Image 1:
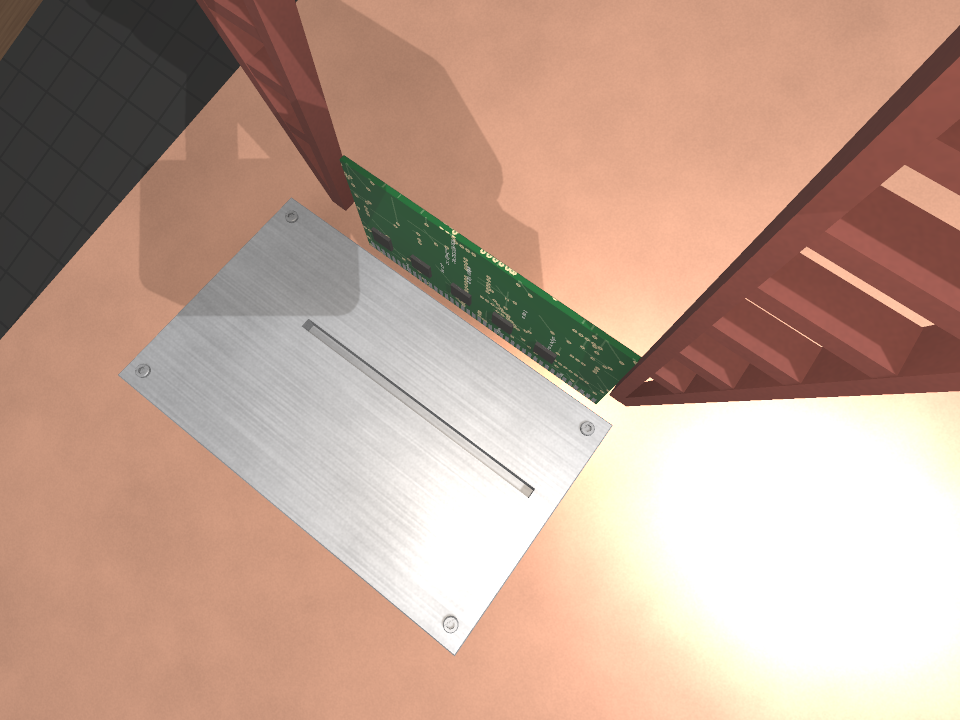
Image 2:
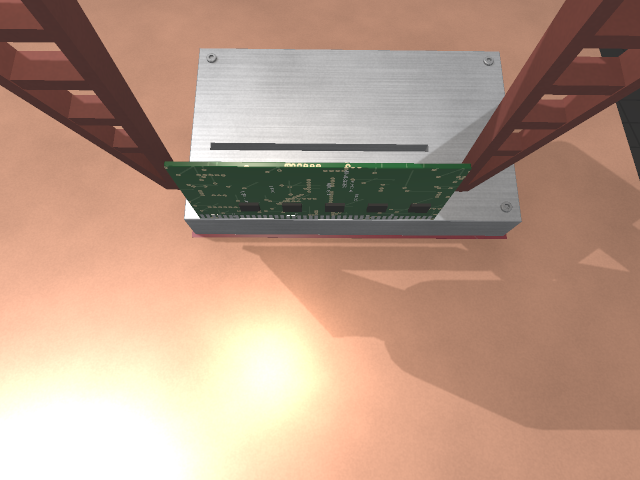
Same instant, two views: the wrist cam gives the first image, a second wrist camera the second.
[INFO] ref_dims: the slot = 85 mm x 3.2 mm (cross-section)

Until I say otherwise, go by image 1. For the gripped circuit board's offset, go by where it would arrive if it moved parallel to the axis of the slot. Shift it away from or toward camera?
Toward
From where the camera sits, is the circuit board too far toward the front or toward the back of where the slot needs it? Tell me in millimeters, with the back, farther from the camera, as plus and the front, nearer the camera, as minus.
+21 mm
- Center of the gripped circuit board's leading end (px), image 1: (479, 319)
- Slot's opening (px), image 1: (413, 404)
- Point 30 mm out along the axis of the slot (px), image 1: (401, 377)
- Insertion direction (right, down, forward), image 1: [-0.01, 0.29, 0.96]
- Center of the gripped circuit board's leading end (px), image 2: (317, 217)
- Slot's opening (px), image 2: (319, 147)
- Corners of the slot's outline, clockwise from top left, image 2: (211, 142), (426, 144), (427, 151), (211, 150)
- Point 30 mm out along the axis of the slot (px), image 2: (320, 103)
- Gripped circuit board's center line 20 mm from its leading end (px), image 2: (317, 195)
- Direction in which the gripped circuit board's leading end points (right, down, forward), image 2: [-0.01, 0.29, 0.96]
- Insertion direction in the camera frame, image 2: [-0.01, 0.29, 0.96]
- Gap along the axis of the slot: 6 mm
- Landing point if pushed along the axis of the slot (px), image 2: (317, 222)
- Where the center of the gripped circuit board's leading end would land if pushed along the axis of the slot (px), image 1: (479, 326)
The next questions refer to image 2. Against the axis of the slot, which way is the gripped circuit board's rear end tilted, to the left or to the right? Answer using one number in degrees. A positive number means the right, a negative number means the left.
0
